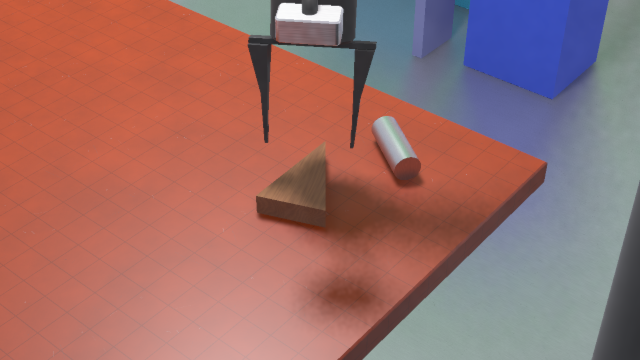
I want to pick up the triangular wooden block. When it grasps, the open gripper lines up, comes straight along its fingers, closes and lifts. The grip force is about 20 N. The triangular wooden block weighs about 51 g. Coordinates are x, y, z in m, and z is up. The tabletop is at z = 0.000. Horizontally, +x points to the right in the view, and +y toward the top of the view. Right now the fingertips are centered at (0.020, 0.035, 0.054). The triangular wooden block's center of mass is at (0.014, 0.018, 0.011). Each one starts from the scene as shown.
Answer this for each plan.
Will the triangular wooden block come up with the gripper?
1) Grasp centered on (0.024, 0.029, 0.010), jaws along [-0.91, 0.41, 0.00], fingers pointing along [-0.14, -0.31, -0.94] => Yes.
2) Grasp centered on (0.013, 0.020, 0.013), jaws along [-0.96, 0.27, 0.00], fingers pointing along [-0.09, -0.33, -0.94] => Yes.
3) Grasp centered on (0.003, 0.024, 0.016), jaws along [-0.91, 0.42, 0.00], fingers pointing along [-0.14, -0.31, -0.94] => Yes.
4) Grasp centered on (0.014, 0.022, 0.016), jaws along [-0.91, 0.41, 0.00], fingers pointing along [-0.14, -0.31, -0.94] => Yes.
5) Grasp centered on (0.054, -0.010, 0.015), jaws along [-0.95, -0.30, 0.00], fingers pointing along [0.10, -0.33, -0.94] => No.
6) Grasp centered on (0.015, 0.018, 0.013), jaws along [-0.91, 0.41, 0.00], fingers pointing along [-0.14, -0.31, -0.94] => Yes.
